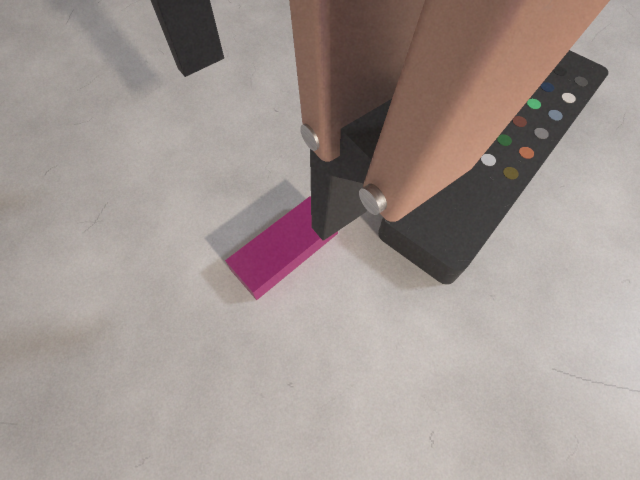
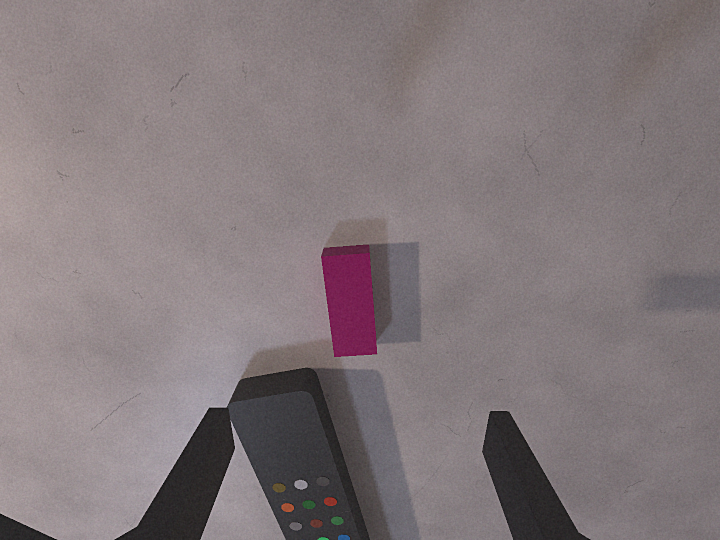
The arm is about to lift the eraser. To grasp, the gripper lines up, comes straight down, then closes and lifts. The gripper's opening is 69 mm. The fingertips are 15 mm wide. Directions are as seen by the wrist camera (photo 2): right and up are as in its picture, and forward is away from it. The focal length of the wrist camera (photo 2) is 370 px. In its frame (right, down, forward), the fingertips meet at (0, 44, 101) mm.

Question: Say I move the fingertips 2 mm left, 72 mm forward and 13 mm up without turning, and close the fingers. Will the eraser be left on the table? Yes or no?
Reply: No

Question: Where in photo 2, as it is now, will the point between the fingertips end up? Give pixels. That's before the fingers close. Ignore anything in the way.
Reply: (355, 335)

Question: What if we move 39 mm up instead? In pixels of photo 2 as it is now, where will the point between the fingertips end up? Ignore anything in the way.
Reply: (358, 285)

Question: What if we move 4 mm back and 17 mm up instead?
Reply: (358, 370)

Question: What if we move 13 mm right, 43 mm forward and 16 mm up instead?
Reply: (391, 340)

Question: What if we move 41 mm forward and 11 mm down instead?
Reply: (359, 412)
